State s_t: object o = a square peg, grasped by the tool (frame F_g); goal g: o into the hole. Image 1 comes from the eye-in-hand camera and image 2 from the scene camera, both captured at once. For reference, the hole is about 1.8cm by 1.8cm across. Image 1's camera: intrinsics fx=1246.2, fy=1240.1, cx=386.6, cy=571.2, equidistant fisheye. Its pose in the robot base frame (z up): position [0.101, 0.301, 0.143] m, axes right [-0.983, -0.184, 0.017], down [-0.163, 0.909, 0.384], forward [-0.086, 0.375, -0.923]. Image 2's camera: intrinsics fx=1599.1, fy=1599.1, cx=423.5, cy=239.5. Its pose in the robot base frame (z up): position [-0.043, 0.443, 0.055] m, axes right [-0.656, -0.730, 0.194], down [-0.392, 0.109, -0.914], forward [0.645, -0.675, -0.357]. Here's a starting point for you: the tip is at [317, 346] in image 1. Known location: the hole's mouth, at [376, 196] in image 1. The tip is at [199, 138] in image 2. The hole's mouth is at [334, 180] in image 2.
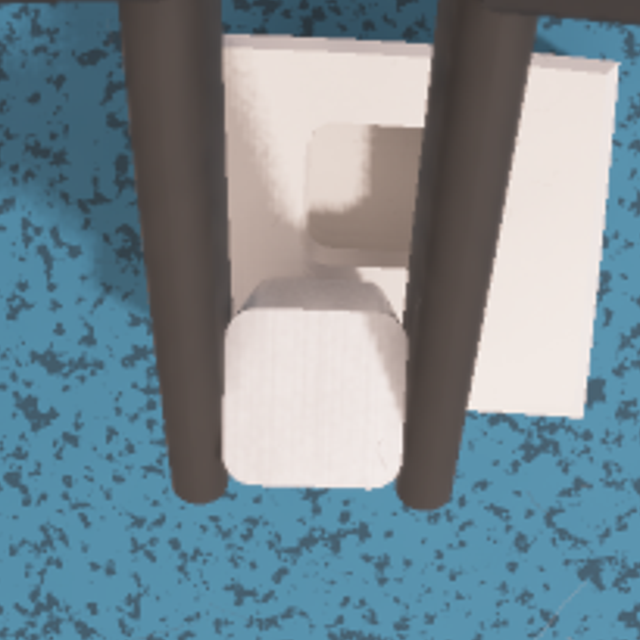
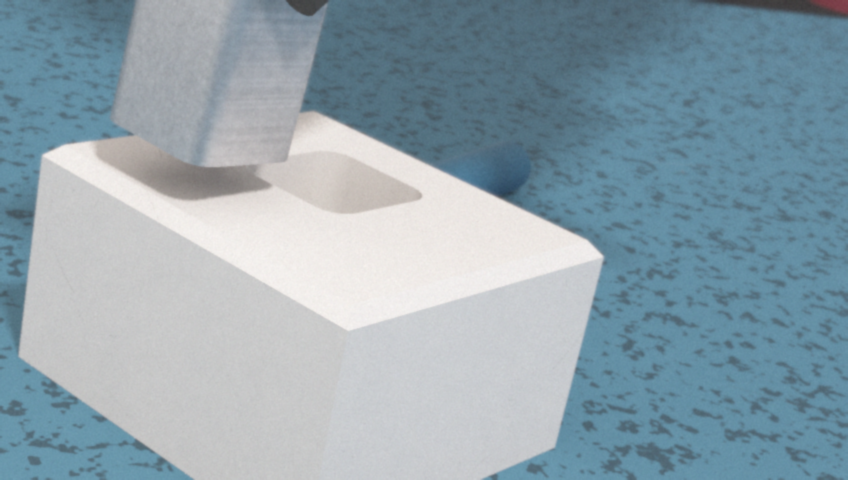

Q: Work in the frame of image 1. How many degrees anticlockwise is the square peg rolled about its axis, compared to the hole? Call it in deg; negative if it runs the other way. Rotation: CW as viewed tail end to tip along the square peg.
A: 0.9
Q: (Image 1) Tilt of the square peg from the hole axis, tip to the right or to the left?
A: left
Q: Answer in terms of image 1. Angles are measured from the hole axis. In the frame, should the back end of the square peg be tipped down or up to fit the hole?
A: down
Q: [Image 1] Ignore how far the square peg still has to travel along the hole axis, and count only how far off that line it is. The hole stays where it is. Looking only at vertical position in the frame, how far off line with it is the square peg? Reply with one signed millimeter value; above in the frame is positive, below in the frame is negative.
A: -17.9 mm
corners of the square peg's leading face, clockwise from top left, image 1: [250, 276], [388, 281], [382, 415], [247, 411]
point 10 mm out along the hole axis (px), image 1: [376, 204]
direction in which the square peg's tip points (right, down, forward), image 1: [-0.05, -0.31, 0.95]
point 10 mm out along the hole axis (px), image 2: [348, 105]
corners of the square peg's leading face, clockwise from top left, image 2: [99, 114], [203, 111], [297, 161], [195, 168]
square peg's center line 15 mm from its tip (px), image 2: [228, 16]
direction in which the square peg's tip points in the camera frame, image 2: [-0.27, 0.91, 0.31]
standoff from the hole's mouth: 5.6 mm
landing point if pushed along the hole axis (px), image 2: [192, 182]
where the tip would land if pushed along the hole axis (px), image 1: [319, 337]
